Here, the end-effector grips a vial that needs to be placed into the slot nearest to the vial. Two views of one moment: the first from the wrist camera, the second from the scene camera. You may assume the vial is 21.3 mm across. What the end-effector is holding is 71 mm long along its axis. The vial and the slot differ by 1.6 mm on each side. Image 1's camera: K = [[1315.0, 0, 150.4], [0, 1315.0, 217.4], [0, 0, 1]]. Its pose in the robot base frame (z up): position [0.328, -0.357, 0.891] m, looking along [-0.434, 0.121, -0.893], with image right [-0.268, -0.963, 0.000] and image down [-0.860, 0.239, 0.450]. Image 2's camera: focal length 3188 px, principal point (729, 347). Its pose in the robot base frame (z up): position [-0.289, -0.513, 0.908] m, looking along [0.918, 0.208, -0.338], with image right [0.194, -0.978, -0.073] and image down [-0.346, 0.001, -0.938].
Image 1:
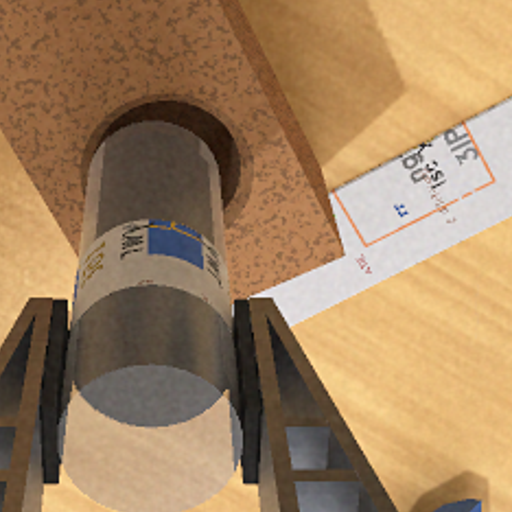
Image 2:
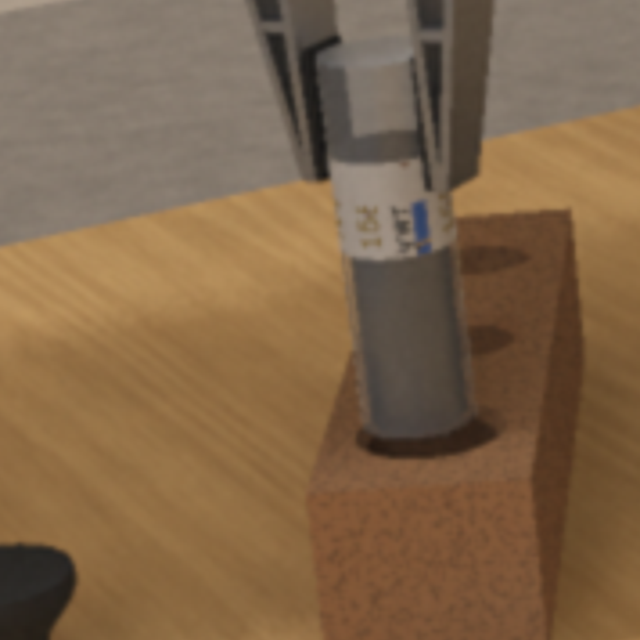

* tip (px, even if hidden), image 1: (153, 179)
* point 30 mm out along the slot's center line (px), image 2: (414, 277)
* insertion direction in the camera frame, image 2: [0.07, 0.94, 0.34]
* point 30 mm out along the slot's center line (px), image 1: (169, 262)
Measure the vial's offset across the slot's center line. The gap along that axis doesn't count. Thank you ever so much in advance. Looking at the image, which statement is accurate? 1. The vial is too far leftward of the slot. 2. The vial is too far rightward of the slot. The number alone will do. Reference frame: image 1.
1
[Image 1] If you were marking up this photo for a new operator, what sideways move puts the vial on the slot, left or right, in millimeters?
Right, 2.2 mm
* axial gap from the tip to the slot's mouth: 1.6 mm
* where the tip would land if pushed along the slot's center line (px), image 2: (421, 429)
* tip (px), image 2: (420, 421)
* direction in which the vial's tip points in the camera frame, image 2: [0.08, 0.94, 0.34]
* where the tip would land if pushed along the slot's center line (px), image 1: (153, 175)
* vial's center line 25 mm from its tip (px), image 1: (152, 252)
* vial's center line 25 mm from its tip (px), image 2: (404, 294)
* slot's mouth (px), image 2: (431, 430)
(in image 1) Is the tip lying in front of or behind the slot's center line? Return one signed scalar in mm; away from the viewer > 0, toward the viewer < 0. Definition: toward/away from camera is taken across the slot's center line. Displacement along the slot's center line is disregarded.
0.1
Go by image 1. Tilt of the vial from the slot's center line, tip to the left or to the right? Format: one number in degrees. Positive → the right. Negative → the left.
0.5
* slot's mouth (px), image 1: (166, 174)
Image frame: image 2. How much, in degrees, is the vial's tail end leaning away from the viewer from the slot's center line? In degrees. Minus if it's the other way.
0.1
